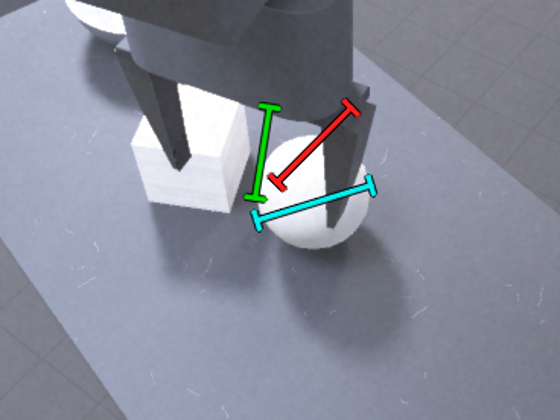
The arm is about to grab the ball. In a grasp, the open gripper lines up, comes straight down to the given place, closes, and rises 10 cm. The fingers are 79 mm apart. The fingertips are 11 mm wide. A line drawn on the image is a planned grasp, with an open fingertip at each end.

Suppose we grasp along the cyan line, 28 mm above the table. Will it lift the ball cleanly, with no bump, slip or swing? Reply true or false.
true
